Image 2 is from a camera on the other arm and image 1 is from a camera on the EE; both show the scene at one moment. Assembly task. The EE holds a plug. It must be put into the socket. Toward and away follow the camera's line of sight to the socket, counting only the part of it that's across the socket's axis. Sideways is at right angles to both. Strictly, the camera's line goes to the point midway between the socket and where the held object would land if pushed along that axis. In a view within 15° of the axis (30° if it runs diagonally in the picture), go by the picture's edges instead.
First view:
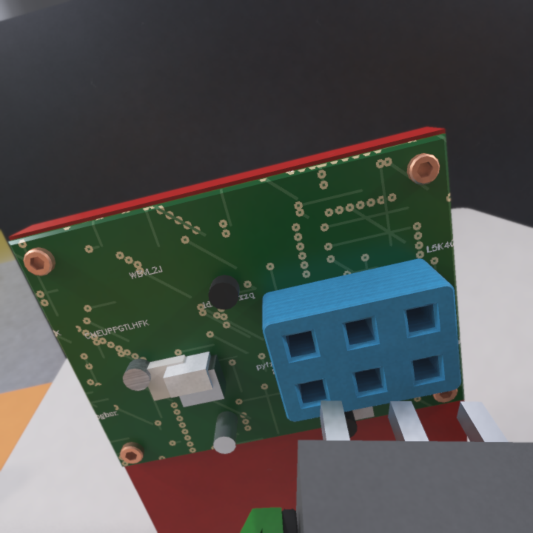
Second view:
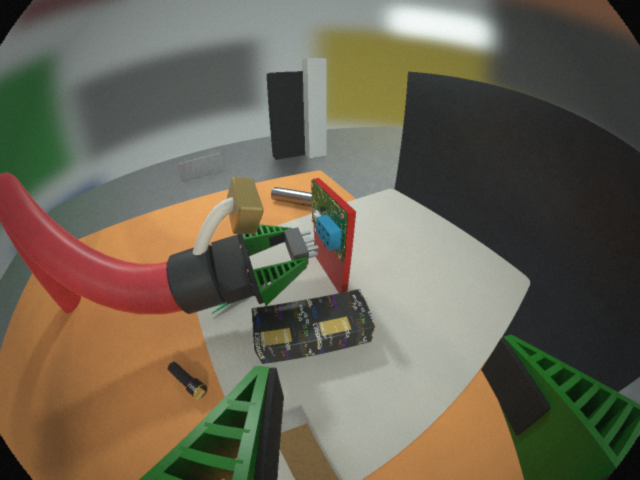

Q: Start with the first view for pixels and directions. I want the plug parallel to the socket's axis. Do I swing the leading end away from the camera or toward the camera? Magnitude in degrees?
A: Away, 1°
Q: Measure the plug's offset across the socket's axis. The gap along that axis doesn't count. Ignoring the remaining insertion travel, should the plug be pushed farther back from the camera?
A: No.
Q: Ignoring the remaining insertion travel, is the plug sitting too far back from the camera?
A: Yes.
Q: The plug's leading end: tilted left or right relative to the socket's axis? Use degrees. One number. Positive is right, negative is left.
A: 3
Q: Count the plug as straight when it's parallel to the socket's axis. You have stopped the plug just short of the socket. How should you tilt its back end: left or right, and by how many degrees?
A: Right, 3°
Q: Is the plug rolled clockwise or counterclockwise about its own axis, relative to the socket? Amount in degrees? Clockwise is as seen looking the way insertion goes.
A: Clockwise, 13°
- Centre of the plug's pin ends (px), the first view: [395, 435]
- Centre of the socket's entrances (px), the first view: [365, 358]
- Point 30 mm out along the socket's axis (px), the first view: [421, 491]
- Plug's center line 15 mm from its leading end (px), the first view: [423, 515]
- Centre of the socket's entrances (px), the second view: [322, 233]
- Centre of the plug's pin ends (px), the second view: [313, 242]
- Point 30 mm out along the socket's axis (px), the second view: [298, 240]
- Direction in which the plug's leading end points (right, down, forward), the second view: [0.93, -0.25, 0.27]
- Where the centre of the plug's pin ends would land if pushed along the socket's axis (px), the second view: [323, 240]
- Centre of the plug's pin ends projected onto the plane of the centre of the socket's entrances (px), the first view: [377, 391]
